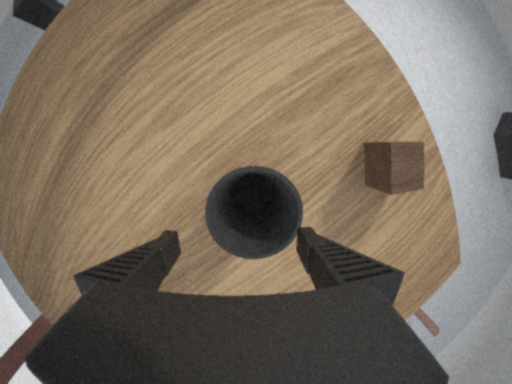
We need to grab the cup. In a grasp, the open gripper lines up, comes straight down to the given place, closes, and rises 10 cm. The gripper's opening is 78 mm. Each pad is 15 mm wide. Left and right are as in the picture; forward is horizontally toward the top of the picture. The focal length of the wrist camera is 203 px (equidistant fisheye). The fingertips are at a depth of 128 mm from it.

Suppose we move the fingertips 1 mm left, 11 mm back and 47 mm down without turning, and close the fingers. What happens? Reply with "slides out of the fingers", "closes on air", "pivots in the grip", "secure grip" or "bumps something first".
bumps something first

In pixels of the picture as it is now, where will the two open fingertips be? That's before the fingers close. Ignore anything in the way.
(196, 231) and (282, 229)

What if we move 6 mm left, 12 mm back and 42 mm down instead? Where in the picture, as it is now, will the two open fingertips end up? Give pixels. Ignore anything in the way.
(189, 234) and (278, 232)

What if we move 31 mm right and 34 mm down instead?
(229, 225) and (323, 221)
